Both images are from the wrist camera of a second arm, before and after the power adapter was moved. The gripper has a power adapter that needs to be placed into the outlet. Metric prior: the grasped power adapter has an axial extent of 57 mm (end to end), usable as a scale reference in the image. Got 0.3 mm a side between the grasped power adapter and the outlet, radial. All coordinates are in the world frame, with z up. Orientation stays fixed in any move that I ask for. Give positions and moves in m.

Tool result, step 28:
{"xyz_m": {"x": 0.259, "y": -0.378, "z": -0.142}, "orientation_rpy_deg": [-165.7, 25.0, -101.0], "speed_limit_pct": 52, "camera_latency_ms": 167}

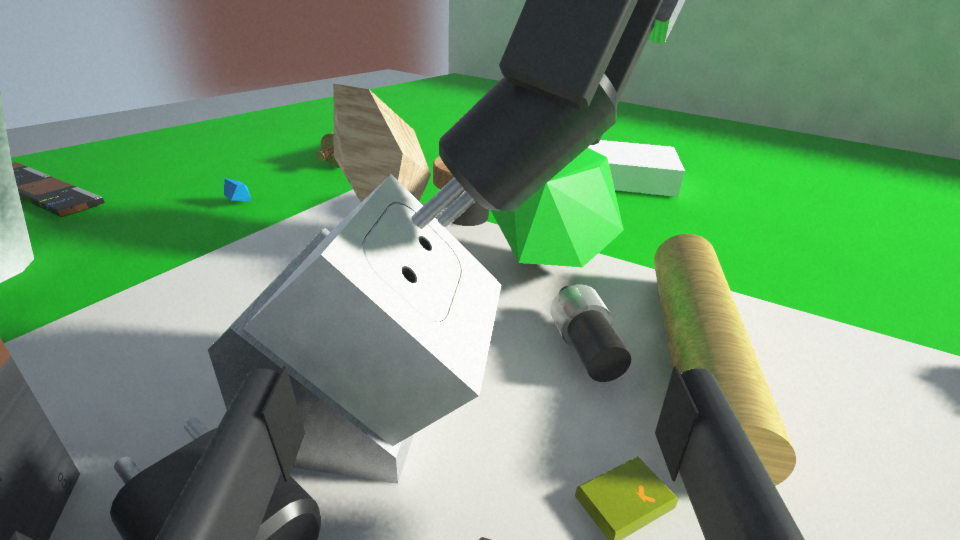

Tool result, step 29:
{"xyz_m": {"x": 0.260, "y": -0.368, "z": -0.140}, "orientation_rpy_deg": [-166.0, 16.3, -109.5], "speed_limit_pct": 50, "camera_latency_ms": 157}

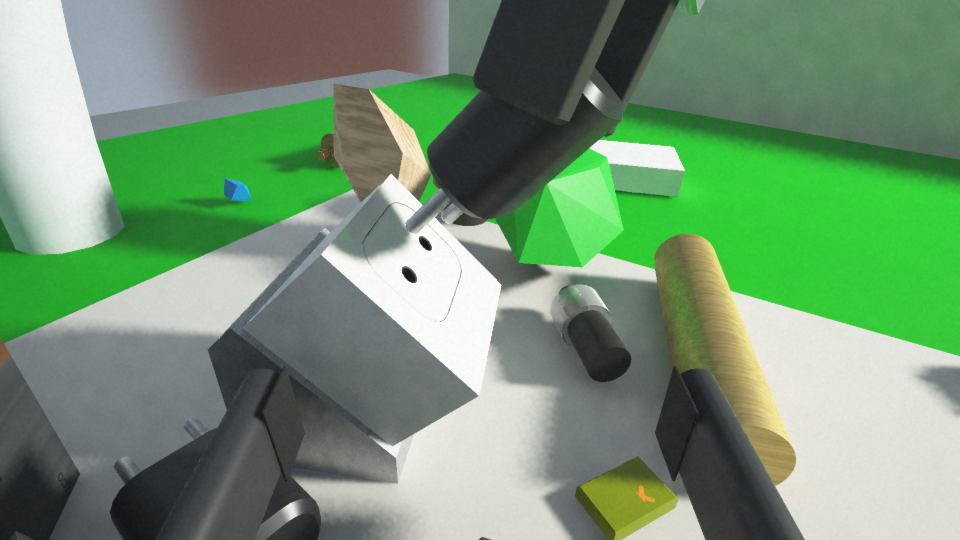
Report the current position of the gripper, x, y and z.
{"x": 0.260, "y": -0.368, "z": -0.140}

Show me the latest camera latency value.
157 ms

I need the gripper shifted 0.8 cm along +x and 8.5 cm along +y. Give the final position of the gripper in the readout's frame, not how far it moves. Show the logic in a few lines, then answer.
Now at {"x": 0.260, "y": -0.368, "z": -0.140}
Move by {"x": 0.008, "y": 0.085, "z": 0.000}
x: 0.260 + 0.008 = 0.268
y: -0.368 + 0.085 = -0.283
z: -0.140 + 0.000 = -0.140
So: {"x": 0.268, "y": -0.283, "z": -0.140}
